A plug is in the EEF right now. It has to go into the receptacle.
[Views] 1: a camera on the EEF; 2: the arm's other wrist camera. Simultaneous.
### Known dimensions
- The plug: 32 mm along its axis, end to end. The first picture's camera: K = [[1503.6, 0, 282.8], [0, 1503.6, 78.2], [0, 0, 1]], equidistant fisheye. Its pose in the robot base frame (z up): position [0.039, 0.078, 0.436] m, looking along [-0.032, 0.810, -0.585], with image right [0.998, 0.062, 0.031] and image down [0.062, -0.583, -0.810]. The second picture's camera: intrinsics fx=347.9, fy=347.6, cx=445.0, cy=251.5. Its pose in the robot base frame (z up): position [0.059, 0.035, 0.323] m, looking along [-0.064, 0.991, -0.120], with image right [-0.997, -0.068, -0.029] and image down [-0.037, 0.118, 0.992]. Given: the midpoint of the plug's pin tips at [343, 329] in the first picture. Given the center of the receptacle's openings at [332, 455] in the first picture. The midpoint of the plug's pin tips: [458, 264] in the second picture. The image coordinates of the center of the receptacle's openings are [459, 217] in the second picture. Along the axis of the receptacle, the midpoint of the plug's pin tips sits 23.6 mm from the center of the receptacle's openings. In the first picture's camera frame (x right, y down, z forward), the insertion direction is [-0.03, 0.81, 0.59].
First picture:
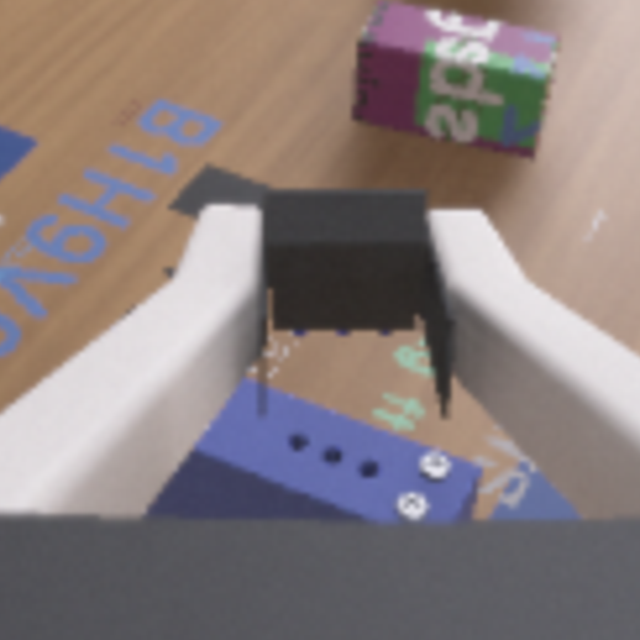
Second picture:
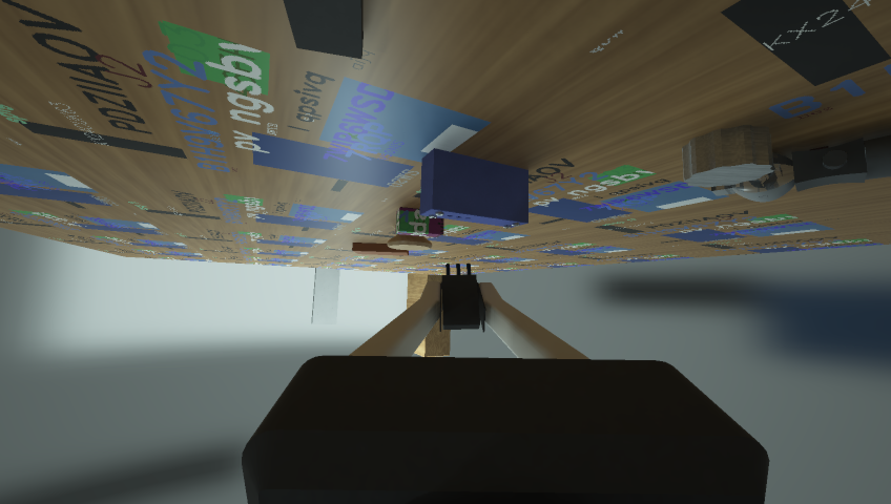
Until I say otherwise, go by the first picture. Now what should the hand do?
Swing the plug's tail end 24° away from the camera, pivoting on its tip. Twist it 26° clockwise, as seen from its tail end. Then guide it straight in.
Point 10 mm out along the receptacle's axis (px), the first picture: [336, 404]
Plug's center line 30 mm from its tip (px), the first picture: [346, 223]
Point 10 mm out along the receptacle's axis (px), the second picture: [458, 237]
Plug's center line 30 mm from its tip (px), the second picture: [461, 323]
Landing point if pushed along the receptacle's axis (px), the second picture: [459, 217]
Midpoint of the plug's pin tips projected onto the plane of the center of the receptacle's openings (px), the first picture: [332, 456]
